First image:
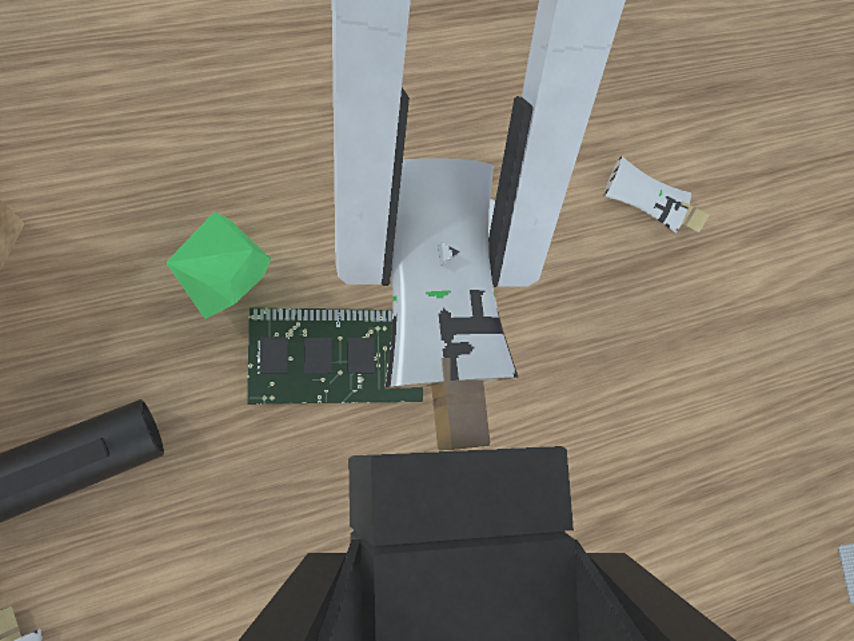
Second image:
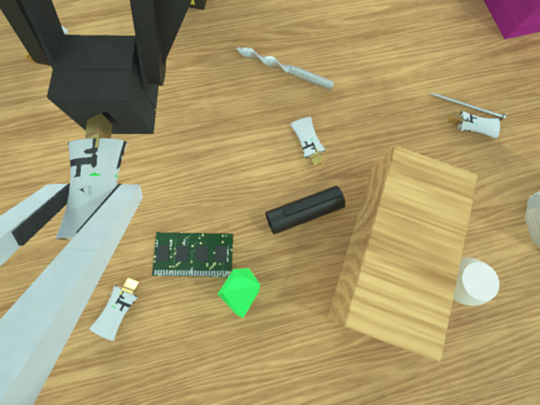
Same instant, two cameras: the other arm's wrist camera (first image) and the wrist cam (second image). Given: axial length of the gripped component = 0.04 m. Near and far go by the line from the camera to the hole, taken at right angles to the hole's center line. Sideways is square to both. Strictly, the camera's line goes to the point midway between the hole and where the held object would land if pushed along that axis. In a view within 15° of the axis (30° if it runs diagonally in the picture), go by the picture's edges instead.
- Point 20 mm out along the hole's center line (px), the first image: (440, 303)
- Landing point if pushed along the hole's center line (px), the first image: (460, 450)
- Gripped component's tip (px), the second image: (100, 119)
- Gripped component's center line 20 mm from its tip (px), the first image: (444, 301)
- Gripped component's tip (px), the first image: (460, 448)
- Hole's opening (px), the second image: (105, 118)
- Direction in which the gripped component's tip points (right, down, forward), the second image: [-0.05, -0.96, 0.26]
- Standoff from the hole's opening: 0 mm

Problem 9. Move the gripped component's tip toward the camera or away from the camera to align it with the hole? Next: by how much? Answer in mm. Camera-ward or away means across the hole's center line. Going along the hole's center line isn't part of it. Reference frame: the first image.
0 mm

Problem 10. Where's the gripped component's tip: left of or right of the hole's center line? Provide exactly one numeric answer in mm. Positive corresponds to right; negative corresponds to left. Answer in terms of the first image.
2

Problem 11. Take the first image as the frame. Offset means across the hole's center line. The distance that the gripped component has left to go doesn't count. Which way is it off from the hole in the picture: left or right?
Right

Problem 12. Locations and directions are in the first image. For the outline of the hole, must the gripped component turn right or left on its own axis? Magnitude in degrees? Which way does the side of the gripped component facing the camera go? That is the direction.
0.0 degrees
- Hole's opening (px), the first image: (447, 451)
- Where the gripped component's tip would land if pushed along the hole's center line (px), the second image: (100, 118)
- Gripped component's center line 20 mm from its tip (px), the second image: (94, 175)
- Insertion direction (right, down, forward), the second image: [0.00, -0.97, 0.26]
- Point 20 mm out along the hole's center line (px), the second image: (97, 175)

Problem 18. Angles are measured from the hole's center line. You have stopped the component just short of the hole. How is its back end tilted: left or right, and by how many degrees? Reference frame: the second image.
Right, 2.5°

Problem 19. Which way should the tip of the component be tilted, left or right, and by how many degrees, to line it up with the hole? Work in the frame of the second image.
Right, 2.5 degrees
